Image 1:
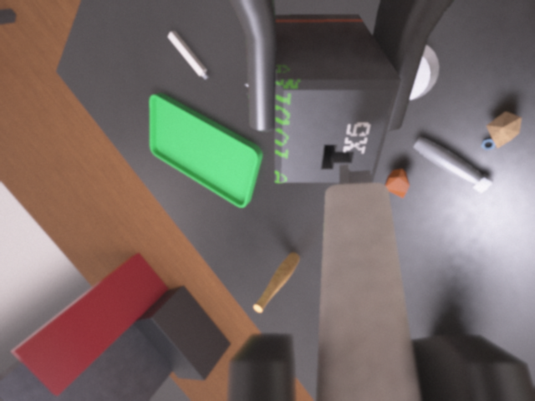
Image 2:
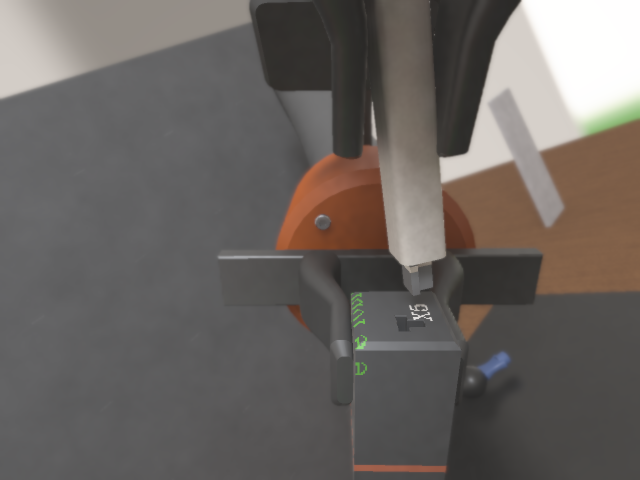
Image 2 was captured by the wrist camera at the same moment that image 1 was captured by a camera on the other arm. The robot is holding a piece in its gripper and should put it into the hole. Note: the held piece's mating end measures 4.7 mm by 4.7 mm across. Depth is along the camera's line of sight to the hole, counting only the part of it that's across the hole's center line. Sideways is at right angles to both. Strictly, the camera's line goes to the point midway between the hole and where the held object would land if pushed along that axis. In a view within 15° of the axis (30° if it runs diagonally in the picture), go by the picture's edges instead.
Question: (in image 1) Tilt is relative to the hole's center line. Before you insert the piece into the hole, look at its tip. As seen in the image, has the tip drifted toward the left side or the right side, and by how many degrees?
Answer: The right side, 8 degrees

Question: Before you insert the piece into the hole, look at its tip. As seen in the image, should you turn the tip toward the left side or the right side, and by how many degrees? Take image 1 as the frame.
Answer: The left side, 8 degrees

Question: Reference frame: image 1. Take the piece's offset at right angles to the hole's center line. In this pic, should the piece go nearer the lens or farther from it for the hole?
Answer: Farther

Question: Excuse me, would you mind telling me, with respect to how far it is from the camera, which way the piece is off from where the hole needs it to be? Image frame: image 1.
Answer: Too near the camera

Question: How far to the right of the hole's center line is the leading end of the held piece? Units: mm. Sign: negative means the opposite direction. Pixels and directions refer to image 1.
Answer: 2.0

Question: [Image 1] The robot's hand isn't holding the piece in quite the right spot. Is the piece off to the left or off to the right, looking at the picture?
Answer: It's off to the right.

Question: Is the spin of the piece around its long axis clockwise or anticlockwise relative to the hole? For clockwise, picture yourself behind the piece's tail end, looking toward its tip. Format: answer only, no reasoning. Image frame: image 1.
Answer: anticlockwise

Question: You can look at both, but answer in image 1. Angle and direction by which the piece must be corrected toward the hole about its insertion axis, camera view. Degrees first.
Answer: 11° clockwise
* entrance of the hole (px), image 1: (337,157)
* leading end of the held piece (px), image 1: (355,175)
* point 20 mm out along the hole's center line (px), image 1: (358,244)
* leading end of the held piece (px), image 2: (419,288)
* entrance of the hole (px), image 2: (410,323)
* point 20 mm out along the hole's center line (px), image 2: (417,228)
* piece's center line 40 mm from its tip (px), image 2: (399,67)
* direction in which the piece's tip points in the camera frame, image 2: [0.17, 0.92, 0.36]
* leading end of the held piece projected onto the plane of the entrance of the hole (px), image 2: (417,318)
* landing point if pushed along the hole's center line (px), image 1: (348,149)
